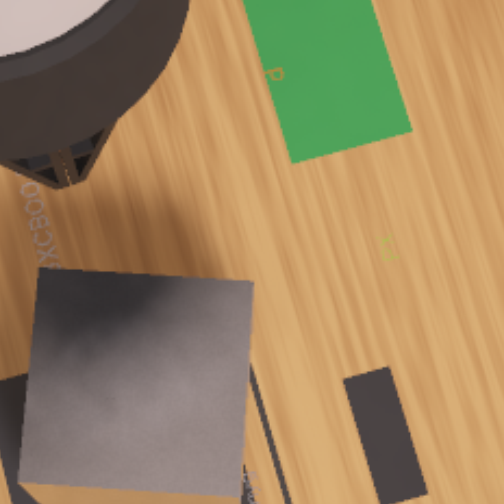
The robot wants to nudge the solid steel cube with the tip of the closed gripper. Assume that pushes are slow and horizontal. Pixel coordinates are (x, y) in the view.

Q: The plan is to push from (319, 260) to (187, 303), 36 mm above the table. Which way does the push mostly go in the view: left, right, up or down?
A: left

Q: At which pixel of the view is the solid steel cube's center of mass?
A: (143, 398)

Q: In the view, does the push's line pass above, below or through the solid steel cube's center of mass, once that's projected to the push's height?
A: Above it

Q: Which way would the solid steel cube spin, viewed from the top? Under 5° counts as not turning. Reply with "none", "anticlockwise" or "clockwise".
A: anticlockwise
